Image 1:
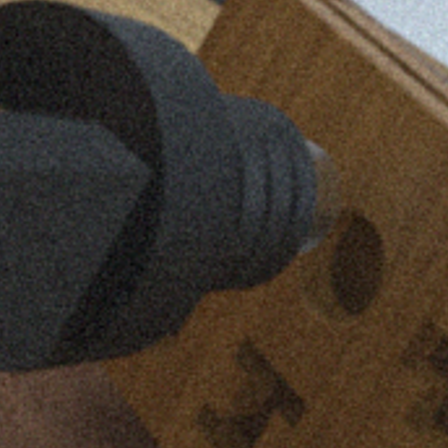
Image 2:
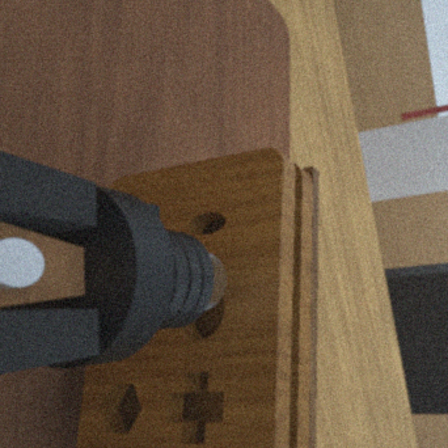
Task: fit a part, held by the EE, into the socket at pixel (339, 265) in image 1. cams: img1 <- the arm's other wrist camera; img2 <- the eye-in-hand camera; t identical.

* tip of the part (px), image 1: [296, 196]
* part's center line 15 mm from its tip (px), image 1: [214, 192]
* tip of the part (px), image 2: [203, 281]
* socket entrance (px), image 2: [200, 311]
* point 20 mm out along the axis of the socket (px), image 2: [146, 303]
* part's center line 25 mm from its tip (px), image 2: [129, 277]
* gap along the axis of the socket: 7 mm
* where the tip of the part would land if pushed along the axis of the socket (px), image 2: [220, 285]
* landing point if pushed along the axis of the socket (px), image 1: [333, 201]
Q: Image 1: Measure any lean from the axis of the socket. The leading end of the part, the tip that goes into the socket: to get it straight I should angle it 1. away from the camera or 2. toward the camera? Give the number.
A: 2
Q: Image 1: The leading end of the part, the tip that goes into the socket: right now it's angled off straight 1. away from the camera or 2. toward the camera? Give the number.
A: 1
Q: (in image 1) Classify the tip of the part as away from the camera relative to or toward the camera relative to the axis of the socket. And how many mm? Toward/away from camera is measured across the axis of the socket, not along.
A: away, 3 mm
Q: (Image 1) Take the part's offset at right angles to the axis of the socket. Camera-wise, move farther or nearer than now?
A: Nearer
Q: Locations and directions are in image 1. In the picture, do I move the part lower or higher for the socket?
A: Move it lower in the picture.
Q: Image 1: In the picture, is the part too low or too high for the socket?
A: It's too high in the picture.
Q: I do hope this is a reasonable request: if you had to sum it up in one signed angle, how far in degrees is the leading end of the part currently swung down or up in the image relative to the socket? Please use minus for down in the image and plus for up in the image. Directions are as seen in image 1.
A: +4°
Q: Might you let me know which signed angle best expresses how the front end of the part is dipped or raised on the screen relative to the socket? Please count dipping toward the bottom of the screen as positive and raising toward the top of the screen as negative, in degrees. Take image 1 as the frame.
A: -4°
